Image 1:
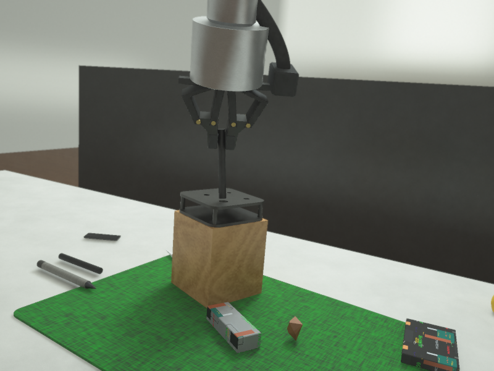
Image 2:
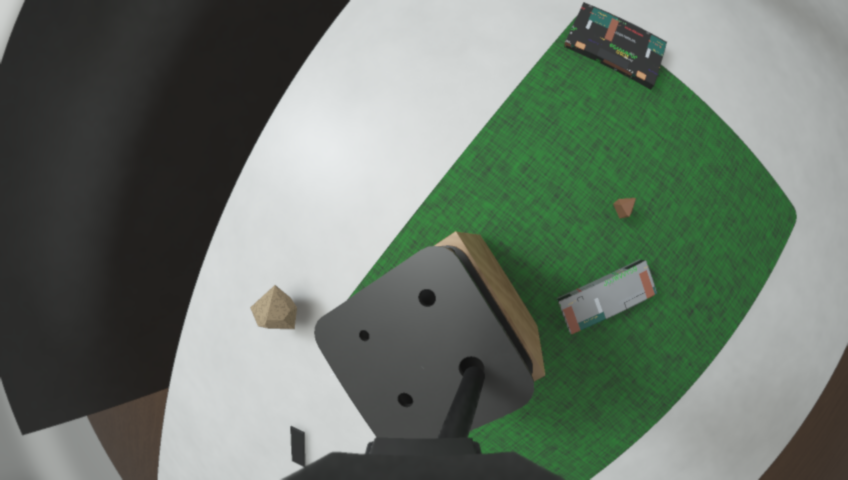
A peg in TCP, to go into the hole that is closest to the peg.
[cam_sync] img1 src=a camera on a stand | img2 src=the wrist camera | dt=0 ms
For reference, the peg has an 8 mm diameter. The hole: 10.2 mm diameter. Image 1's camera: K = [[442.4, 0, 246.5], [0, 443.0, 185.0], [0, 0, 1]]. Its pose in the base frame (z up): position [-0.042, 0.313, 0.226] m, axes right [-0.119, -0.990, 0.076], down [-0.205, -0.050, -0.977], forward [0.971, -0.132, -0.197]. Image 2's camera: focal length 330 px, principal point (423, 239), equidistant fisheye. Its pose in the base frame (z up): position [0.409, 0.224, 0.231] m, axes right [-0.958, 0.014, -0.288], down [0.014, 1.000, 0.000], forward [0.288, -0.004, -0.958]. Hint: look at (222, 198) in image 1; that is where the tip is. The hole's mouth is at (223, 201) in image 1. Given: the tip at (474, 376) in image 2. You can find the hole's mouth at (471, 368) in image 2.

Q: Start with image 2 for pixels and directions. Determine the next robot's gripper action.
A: Swing the peg's rear end 4° towards the camera, pivoting on its tip. Move the peg 2.1 mm left and 0.8 mm towards the camera. Then slide it straight in.

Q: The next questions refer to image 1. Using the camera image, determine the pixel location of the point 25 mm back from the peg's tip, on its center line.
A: (222, 175)

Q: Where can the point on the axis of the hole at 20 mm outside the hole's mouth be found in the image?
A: (224, 183)

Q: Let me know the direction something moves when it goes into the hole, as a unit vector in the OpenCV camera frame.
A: [-0.08, 0.98, 0.20]

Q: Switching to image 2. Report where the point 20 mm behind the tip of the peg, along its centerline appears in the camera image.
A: (464, 404)

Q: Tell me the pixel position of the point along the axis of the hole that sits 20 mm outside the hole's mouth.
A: (462, 390)

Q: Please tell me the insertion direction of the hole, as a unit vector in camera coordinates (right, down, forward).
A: [0.29, 0.00, 0.96]

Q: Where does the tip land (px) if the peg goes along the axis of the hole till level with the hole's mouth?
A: (475, 371)

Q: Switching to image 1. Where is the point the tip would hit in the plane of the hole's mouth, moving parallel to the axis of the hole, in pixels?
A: (222, 201)

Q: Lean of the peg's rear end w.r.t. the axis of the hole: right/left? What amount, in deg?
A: 5° left
